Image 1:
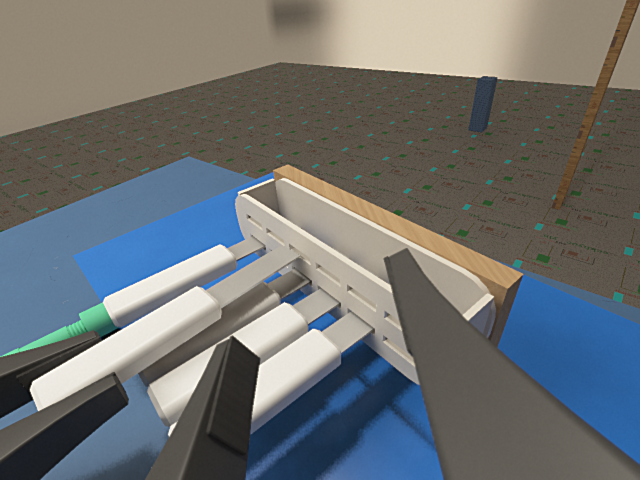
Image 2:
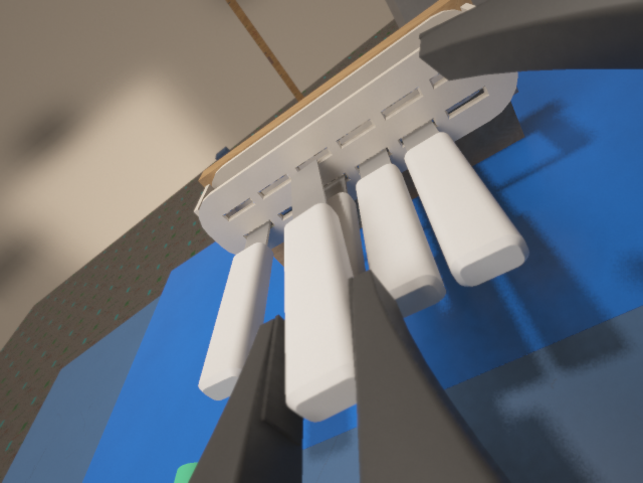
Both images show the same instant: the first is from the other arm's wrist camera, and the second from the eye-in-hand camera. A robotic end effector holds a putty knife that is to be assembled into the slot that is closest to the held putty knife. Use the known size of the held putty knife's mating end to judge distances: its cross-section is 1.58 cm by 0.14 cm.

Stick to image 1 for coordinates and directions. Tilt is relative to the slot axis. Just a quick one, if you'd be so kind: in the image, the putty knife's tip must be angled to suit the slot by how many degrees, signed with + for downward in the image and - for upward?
+3.6°
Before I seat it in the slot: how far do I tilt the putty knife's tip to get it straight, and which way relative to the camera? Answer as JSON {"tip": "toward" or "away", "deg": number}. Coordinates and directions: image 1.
{"tip": "toward", "deg": 4.5}
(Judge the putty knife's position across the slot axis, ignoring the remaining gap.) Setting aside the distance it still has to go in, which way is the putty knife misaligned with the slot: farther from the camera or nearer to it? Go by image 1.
Farther
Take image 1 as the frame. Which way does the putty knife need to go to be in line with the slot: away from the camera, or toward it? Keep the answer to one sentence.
It needs to go toward the camera.
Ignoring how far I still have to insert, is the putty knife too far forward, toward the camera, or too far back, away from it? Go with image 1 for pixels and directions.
It's too far back.
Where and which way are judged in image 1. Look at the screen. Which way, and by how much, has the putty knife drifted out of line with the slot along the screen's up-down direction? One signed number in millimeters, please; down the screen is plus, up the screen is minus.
-3.8 mm
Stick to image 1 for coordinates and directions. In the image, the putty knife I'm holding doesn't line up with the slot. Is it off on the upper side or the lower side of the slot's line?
upper
